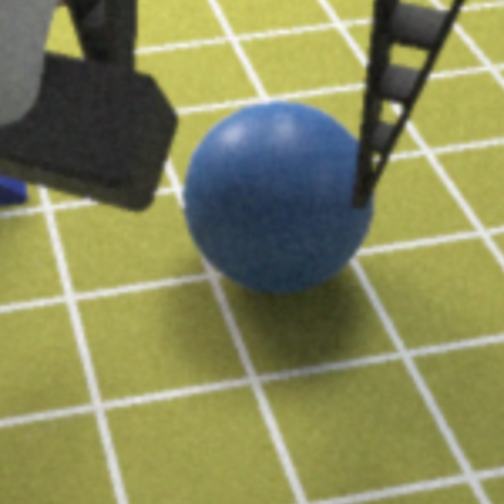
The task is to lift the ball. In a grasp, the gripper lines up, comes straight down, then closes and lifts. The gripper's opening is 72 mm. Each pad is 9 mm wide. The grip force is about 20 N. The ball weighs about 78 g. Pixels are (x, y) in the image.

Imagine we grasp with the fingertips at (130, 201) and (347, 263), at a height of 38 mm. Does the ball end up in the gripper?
No
